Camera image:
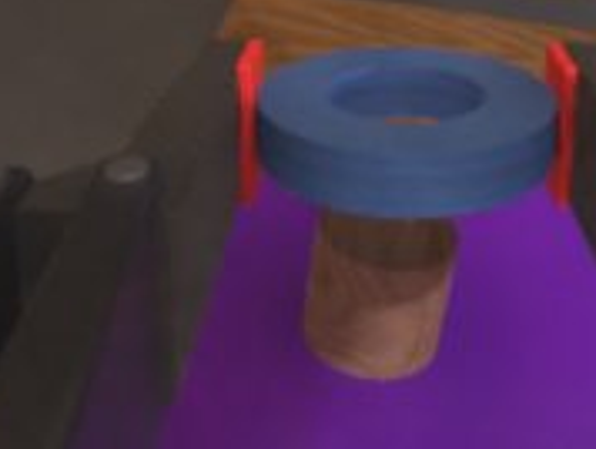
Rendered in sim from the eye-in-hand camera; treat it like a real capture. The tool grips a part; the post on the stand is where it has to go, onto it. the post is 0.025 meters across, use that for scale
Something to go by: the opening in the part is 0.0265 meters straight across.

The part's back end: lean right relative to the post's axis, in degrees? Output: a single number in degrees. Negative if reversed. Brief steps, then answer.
Leading end at (404, 146)
10 mm back along its center line: (405, 89)
If it were straight, that would be at (414, 92)
The difference has a component of 9.1 px left
At about 6.12 px/mm, that's 9.1 / 6.12 = 1.5 mm
Its back end leans asin(1.5 / 10) = 9° that way, so its leading end points right
=> -9

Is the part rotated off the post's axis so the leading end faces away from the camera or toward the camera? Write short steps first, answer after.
If it were straight, the part would be seen about 62° from end-on
It's seen about 66° from end-on
Its back end leans 66 - 62 = 4° away from the camera, so its leading end points toward the camera
=> toward

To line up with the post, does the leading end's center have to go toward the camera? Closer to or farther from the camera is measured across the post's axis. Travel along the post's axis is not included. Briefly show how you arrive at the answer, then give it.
Leading end at (404, 146), post at (388, 226)
Gap along the axis ≈ 17.4 mm
Pushed straight on, it lands at (388, 236)
Its miss has a component of 9.4 px toward the camera
Scale that way ≈ 3.29 px/mm
Offset = 9.4 / 3.29 = 2.9 mm
=> no
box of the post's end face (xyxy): [318, 187, 458, 272]
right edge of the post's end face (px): (458, 241)
